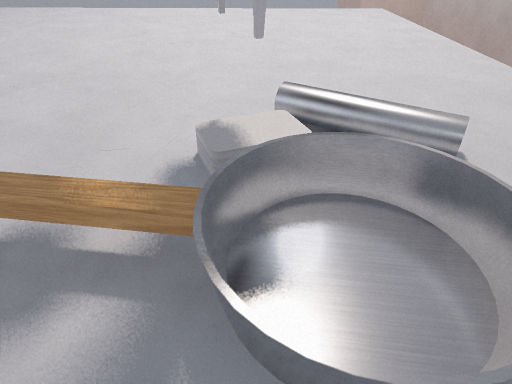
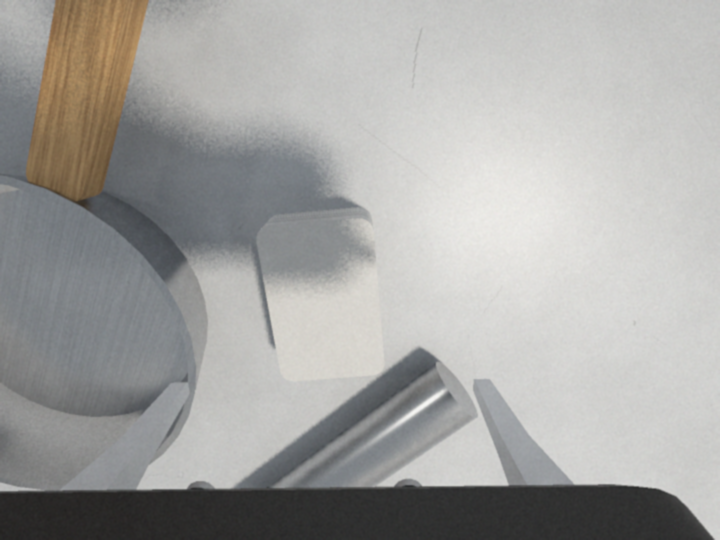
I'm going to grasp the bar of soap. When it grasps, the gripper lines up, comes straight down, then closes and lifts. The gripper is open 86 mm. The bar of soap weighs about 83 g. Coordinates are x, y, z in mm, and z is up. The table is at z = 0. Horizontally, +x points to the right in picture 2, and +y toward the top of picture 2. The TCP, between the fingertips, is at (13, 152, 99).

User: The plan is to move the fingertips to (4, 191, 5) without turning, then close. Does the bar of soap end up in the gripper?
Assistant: No.

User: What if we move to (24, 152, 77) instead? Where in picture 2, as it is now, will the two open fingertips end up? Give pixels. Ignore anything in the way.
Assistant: (245, 350) and (491, 347)

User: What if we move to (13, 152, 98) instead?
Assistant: (189, 386) and (472, 382)

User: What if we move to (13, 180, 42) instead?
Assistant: (232, 244) and (444, 241)

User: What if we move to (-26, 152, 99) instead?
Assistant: (60, 387) and (344, 383)

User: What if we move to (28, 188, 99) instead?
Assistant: (225, 273) and (542, 269)

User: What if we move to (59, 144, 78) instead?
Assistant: (345, 369) and (587, 366)

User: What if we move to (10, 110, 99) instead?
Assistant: (198, 491) and (453, 488)
